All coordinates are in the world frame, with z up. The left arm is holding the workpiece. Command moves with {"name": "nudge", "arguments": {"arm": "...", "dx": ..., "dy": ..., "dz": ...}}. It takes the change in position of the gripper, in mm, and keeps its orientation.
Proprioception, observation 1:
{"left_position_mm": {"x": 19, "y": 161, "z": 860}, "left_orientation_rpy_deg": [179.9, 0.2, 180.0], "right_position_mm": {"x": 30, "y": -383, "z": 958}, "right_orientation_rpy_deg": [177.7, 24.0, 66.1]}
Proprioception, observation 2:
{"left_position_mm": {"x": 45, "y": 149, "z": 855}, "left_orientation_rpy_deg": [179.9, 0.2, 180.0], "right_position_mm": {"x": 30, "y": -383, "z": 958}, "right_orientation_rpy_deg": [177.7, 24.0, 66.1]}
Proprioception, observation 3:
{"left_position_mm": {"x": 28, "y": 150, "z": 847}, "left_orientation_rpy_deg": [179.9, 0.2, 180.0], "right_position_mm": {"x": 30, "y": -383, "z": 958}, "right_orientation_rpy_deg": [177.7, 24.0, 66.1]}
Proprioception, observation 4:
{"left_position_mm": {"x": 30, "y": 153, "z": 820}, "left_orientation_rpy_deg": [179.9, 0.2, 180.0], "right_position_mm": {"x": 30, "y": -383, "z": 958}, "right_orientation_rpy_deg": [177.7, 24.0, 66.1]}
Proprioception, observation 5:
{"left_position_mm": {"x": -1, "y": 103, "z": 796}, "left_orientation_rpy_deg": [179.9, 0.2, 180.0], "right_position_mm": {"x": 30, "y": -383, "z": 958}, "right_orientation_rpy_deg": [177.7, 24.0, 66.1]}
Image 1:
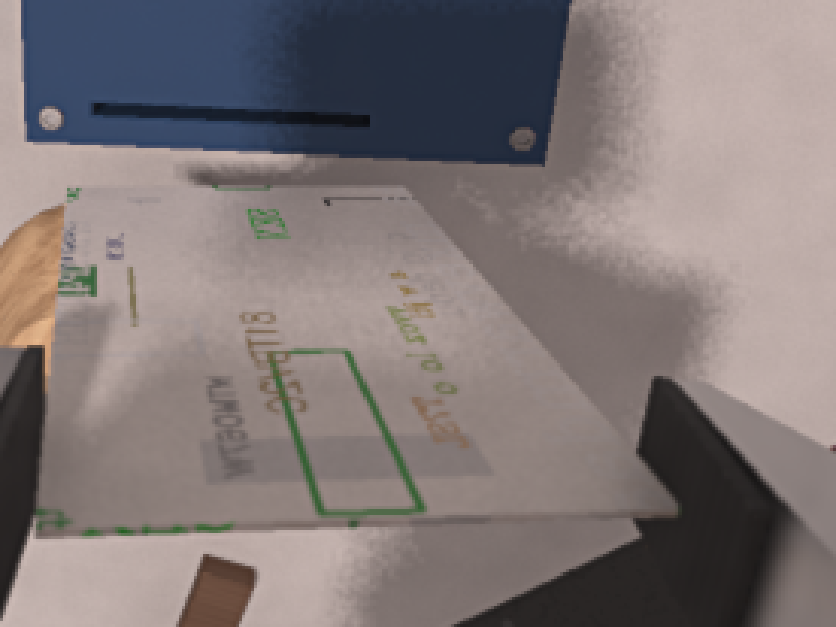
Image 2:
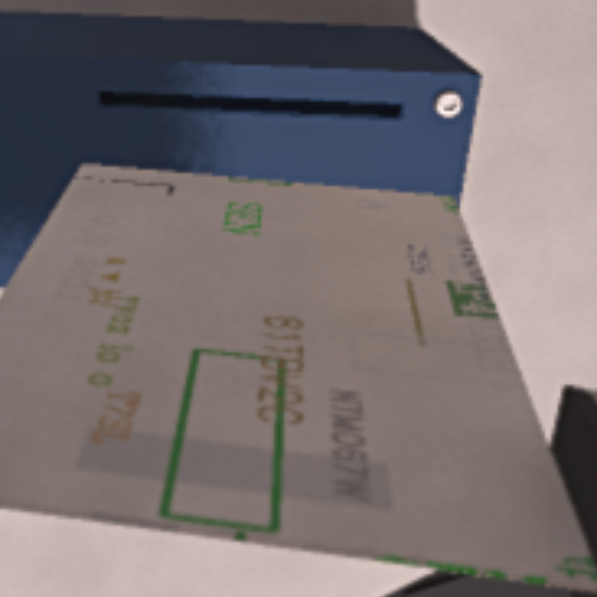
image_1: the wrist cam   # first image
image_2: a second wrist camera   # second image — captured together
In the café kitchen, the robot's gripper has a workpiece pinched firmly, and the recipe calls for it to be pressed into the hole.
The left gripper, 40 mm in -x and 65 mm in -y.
{"name": "nudge", "arguments": {"arm": "left", "dx": -40, "dy": -65, "dz": 0}}

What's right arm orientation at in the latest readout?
[177.7, 24.0, 66.1]
